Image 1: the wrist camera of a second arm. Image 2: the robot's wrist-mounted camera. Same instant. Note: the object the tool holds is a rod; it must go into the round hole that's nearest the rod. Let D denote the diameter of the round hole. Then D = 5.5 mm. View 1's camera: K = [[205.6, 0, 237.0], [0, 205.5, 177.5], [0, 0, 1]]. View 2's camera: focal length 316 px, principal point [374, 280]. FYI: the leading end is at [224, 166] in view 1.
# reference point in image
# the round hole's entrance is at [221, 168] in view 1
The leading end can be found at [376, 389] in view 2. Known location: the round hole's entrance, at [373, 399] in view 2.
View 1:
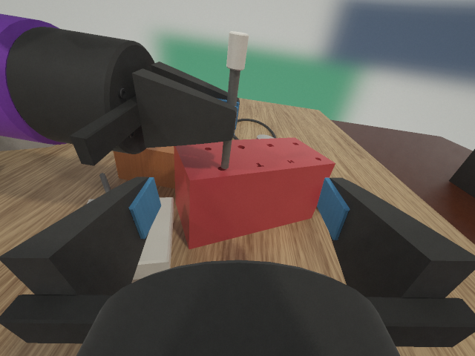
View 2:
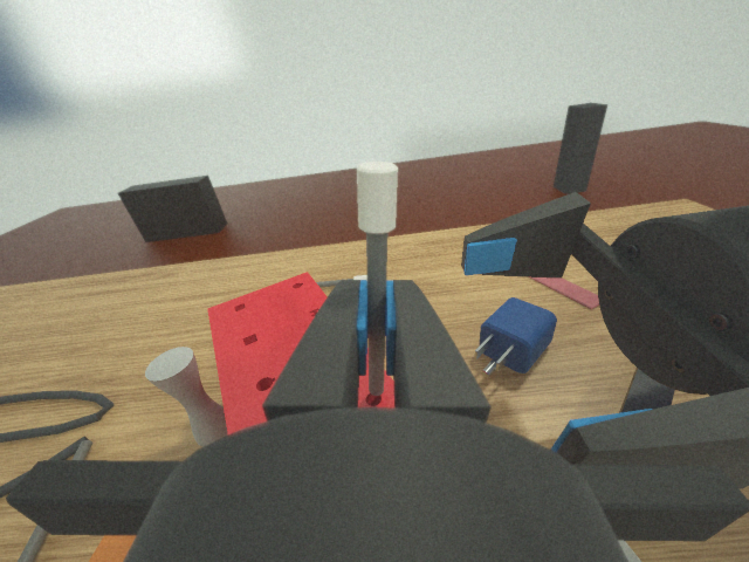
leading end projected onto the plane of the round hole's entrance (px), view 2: [377, 394]
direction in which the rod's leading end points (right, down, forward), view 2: [0.00, 0.84, 0.55]
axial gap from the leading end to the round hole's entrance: 0.0025 m
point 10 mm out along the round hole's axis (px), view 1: [223, 155]
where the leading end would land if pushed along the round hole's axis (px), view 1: [224, 169]
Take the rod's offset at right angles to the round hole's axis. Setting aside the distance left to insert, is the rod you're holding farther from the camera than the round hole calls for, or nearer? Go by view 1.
Nearer
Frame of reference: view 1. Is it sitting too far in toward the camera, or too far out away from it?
Too far in toward the camera
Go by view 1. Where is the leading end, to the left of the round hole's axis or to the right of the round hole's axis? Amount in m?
right, 0.0018 m
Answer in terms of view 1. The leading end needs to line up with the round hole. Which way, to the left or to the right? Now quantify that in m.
left, 0.0018 m
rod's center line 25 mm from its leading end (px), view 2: [376, 334]
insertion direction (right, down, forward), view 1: [-0.13, 0.84, 0.53]
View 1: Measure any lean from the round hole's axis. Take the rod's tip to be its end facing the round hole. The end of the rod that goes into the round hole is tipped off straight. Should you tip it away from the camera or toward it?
toward
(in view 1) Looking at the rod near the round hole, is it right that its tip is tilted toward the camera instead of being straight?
No
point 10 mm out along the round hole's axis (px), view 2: [369, 379]
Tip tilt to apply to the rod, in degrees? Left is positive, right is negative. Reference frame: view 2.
-7°
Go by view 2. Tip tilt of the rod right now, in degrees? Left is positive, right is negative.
+7°
